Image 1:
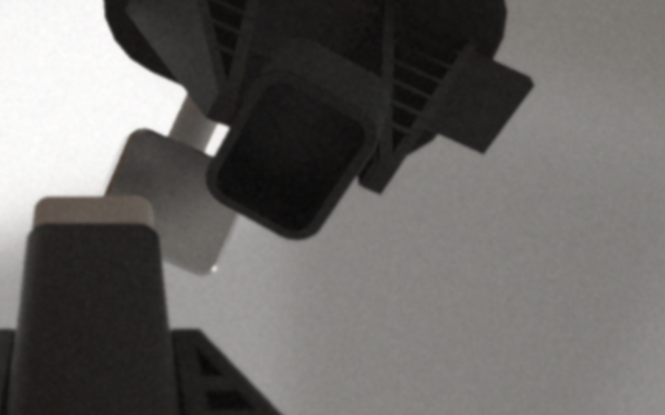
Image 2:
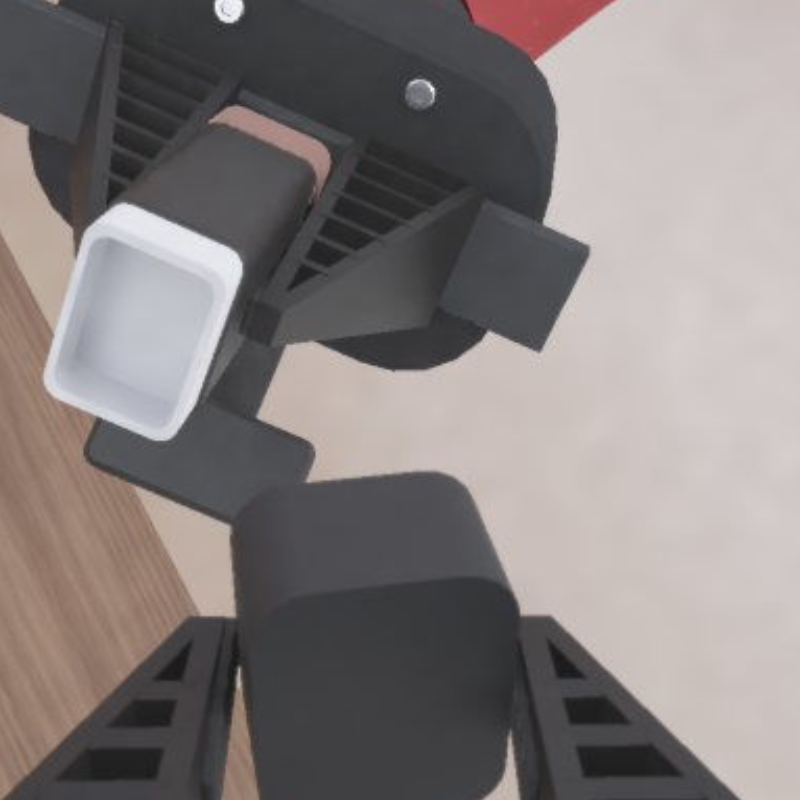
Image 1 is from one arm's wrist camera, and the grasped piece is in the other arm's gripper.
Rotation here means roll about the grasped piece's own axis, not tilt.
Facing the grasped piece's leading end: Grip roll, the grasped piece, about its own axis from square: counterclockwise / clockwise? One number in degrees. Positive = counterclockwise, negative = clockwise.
0.4

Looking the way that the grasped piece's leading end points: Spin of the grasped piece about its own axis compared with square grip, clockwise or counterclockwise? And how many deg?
0.4 deg clockwise

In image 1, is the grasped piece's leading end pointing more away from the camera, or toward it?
Toward

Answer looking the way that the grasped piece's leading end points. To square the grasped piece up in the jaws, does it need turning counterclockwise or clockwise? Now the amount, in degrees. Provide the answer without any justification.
0.4 deg counterclockwise

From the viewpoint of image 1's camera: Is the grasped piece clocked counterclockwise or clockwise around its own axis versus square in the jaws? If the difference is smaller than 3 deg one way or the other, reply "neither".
neither
